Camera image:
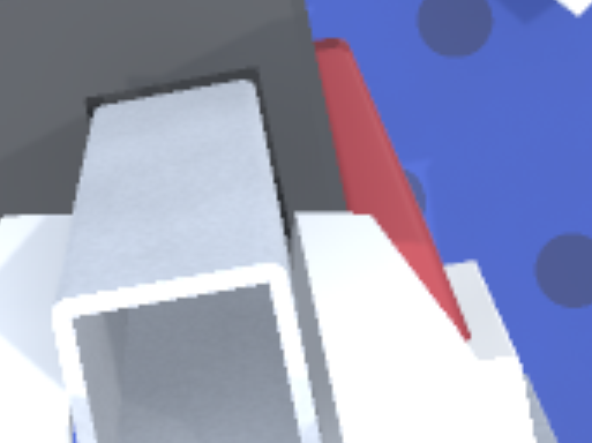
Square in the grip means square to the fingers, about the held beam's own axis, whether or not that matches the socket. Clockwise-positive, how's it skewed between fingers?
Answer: -11°
